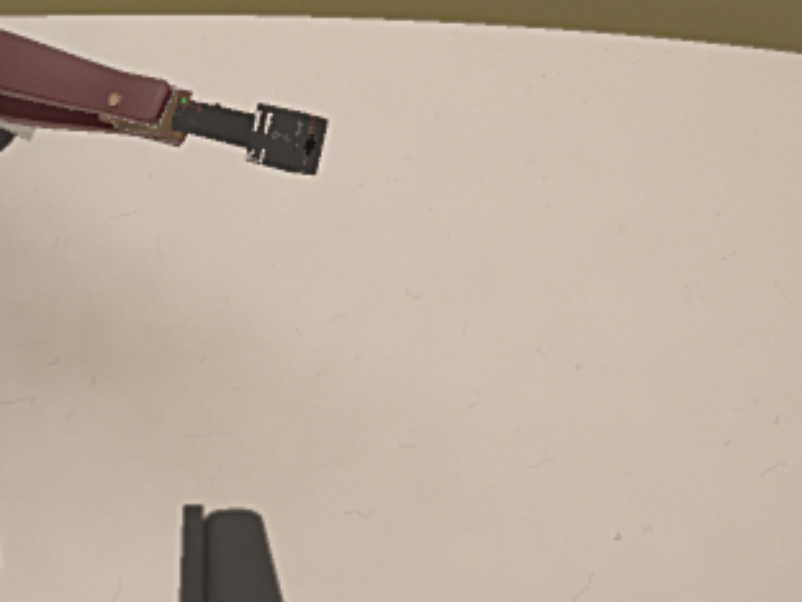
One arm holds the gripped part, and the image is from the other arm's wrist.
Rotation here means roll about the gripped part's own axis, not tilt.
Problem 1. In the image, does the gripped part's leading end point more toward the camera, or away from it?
toward

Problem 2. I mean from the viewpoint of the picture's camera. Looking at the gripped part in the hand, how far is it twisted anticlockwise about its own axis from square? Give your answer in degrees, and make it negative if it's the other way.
19

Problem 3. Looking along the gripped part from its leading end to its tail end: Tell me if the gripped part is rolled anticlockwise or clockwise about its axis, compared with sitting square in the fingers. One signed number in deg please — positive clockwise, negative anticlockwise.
-19

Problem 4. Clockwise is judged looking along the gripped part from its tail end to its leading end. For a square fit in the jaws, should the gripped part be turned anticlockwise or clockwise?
anticlockwise

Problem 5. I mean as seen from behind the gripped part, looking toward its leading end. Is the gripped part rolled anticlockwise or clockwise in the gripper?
clockwise
